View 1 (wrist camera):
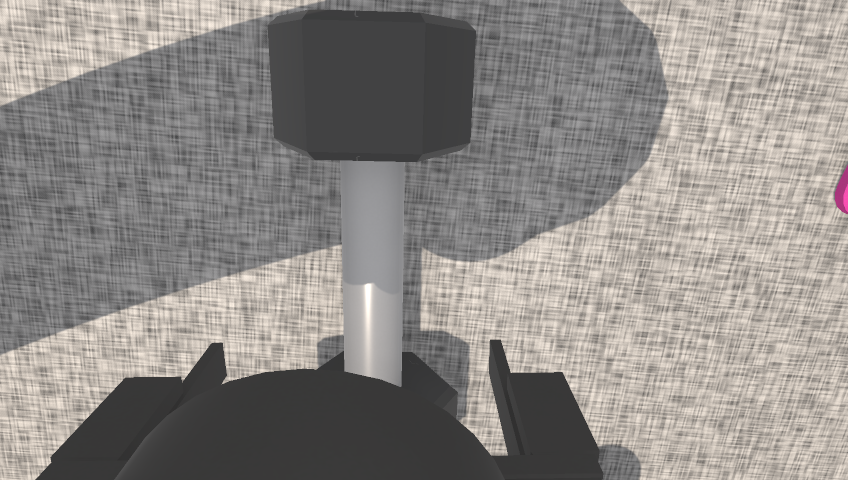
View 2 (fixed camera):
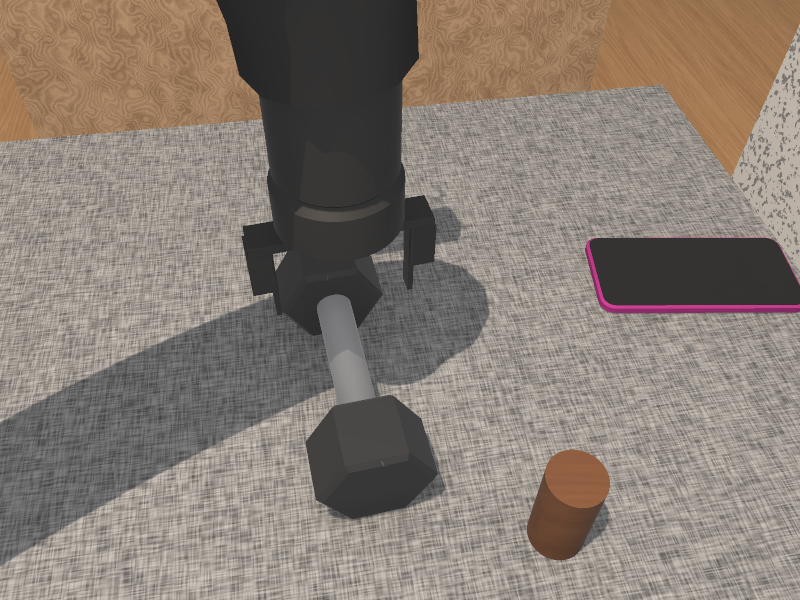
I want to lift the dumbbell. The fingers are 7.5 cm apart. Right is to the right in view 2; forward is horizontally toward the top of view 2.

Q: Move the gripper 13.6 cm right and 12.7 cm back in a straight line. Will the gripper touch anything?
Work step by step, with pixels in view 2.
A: Path of the gripper's tip: (344, 296) to (615, 497)
Height above the table: 9.6 cm to 9.6 cm
Nothing is in the way.
Answer: No.
